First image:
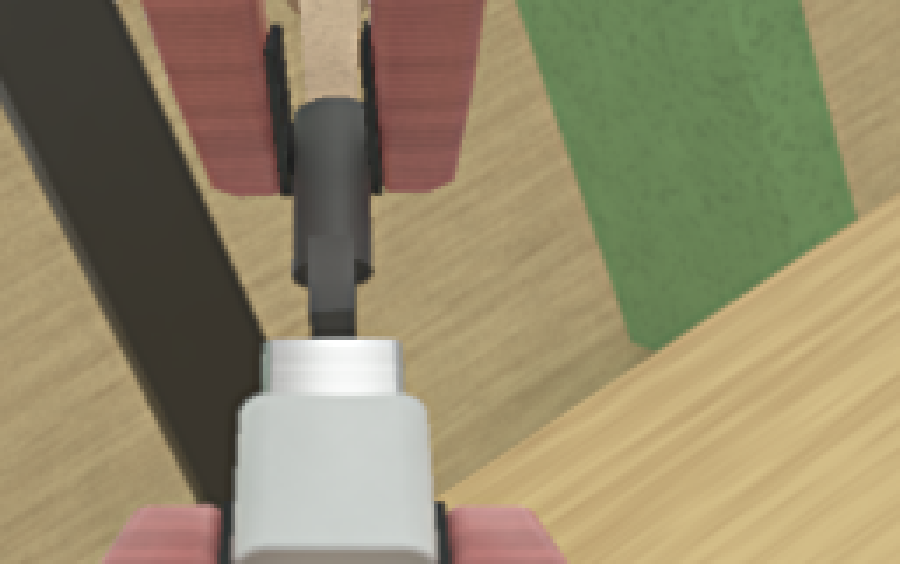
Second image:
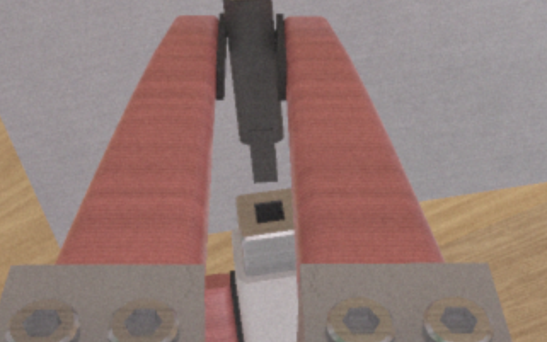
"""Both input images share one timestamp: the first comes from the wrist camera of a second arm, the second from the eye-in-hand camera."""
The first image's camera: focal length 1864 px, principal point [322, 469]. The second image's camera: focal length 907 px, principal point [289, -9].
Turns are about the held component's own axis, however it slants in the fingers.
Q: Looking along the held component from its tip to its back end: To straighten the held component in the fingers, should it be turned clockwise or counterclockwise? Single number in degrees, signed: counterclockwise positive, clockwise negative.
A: 0
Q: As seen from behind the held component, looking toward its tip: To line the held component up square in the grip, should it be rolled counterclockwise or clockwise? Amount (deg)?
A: 0°
